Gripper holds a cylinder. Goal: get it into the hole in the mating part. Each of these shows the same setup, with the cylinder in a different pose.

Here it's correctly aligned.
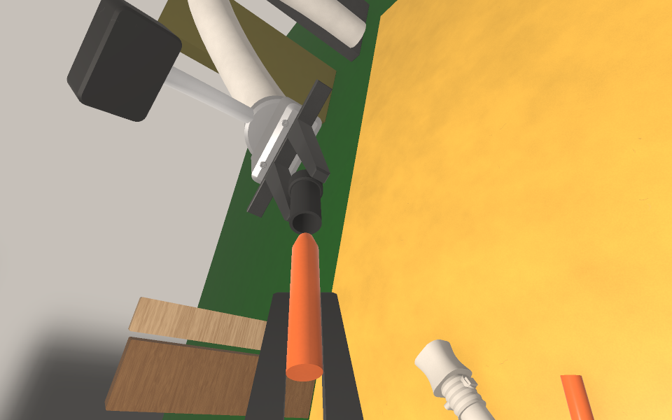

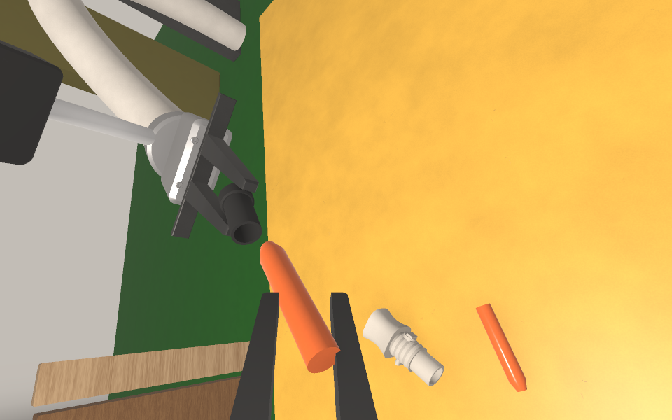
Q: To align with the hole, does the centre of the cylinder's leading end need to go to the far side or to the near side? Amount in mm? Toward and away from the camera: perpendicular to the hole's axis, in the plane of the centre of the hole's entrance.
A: far side, 7 mm

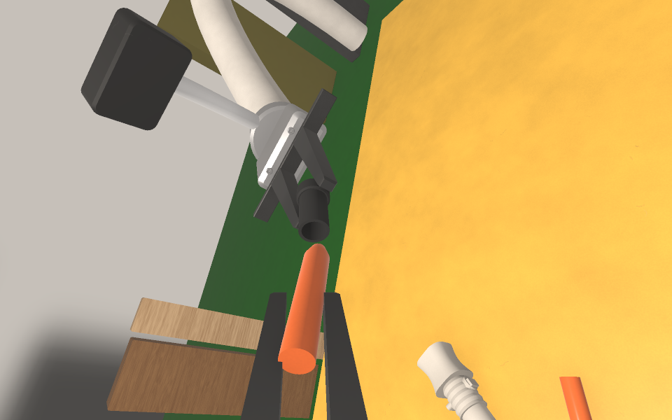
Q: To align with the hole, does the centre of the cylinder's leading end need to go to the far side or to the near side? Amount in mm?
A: 0 mm

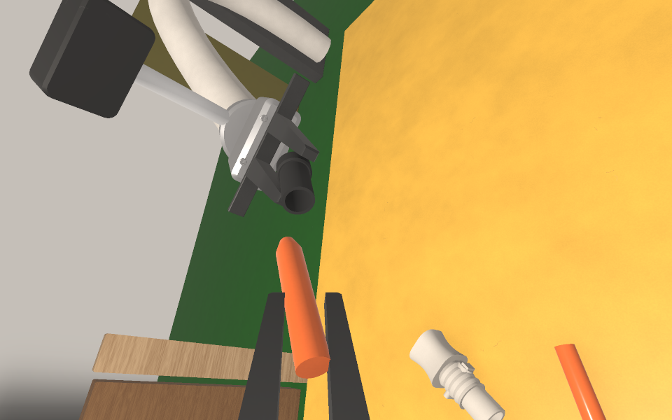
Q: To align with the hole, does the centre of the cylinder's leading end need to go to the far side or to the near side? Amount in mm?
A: near side, 12 mm

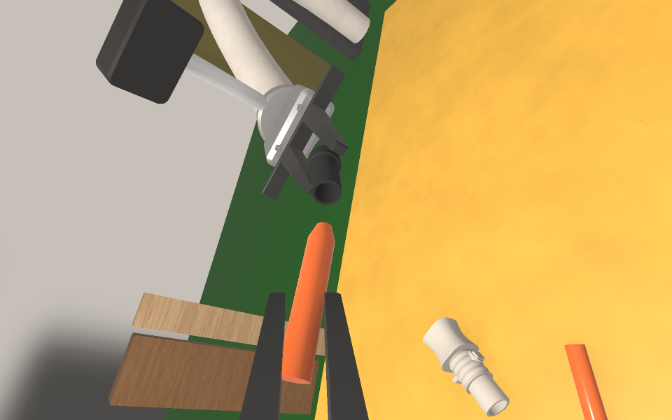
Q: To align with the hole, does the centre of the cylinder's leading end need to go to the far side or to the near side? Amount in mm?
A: far side, 3 mm

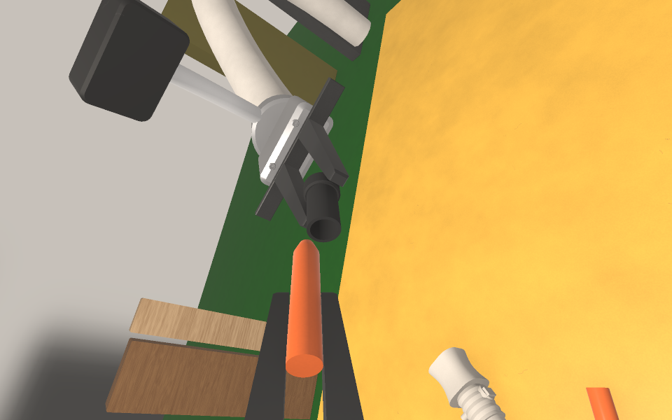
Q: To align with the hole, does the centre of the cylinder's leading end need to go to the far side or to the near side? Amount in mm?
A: near side, 8 mm

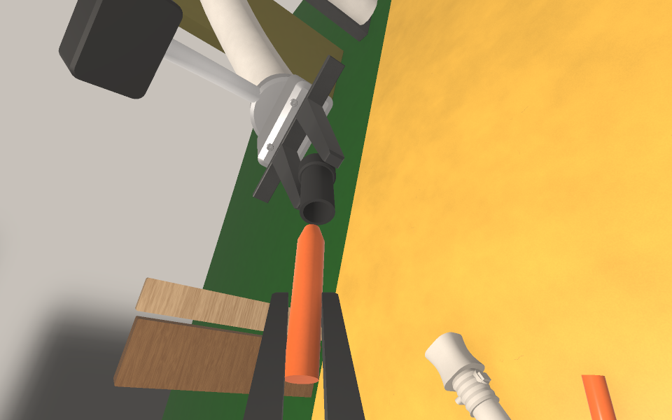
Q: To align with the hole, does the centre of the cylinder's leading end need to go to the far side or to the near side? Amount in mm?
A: near side, 6 mm

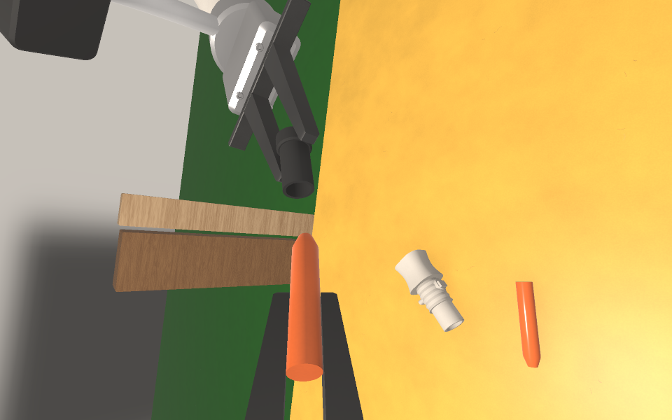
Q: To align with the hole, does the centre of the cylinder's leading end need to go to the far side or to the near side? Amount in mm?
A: near side, 2 mm
